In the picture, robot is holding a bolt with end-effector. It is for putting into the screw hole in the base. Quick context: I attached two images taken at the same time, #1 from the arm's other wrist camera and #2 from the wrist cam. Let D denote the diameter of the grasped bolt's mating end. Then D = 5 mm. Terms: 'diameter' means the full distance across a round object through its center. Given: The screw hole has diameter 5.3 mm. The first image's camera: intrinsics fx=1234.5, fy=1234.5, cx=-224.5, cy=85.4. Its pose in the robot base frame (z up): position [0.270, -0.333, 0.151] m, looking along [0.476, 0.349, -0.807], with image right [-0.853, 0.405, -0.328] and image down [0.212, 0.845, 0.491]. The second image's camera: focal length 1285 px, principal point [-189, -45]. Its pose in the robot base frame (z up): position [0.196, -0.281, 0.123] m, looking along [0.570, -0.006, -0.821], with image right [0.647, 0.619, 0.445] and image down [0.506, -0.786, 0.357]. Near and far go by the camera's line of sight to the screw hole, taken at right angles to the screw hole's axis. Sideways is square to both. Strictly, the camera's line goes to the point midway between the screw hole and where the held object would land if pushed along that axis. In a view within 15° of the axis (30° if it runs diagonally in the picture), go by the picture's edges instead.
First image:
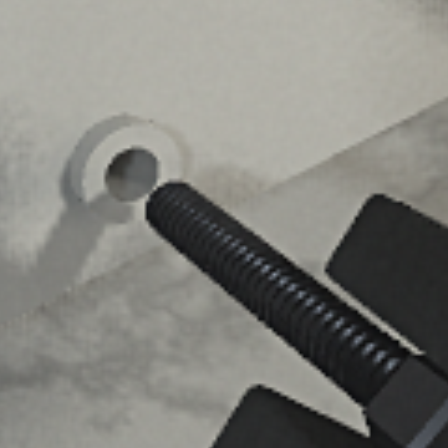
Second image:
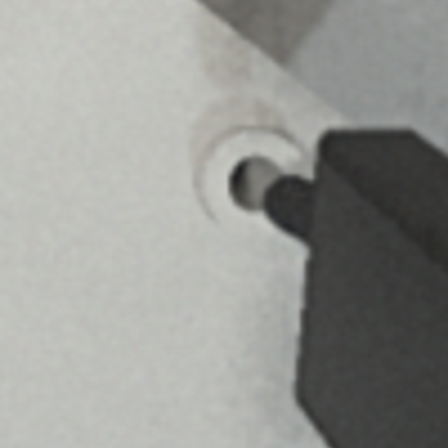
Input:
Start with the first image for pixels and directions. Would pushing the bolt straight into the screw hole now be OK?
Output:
Yes. It's lined up and straight, so slide it straight in.

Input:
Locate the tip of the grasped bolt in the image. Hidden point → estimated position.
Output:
[169, 206]

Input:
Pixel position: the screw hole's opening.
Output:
[132, 175]

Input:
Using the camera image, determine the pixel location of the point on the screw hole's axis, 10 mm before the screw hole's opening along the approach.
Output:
[187, 218]

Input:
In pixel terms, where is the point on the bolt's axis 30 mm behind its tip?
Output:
[400, 390]

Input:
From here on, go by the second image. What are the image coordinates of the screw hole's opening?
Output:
[256, 184]

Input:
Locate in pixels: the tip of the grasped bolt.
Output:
[289, 201]

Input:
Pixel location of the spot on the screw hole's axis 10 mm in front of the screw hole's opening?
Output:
[301, 208]

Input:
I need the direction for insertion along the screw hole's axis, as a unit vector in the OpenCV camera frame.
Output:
[-0.02, -0.02, 1.00]

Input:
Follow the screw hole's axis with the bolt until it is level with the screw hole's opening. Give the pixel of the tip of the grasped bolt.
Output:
[258, 184]

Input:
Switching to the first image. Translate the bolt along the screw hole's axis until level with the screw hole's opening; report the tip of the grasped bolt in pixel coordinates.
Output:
[131, 175]
